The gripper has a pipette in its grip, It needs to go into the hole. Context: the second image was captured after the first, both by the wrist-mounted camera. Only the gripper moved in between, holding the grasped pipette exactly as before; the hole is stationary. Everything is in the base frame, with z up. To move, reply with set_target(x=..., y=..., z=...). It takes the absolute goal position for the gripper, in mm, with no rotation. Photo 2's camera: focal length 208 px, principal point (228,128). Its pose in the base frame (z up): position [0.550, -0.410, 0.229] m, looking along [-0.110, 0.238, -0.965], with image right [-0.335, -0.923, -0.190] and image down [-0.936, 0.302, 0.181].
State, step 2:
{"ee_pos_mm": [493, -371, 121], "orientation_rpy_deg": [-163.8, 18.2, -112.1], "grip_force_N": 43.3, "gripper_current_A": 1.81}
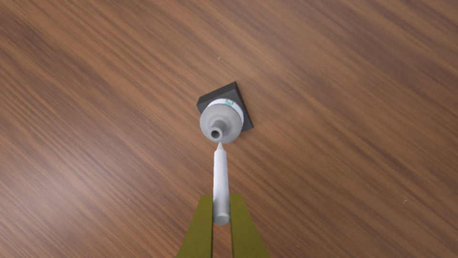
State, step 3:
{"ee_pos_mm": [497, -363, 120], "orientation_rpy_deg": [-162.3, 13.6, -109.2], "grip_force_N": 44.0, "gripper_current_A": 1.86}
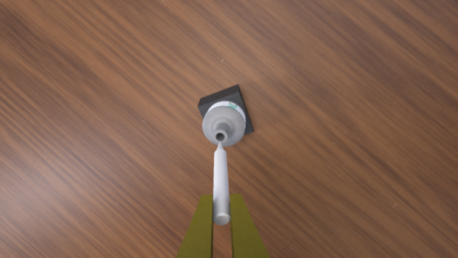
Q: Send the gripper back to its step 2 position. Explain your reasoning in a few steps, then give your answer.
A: Now at [497, -363, 120]
Move by [-4, -8, 1]
x: 497 - 4 = 493
y: -363 - 8 = -371
z: 120 + 1 = 121
So: set_target(x=493, y=-371, z=121)
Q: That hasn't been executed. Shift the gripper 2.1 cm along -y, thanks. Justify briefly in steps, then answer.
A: Now at [497, -363, 120]
Move by [0, -21, 0]
x: 497 + 0 = 497
y: -363 - 21 = -384
z: 120 + 0 = 120
So: set_target(x=497, y=-384, z=120)
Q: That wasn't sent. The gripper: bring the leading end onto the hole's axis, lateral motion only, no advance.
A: set_target(x=501, y=-365, z=121)
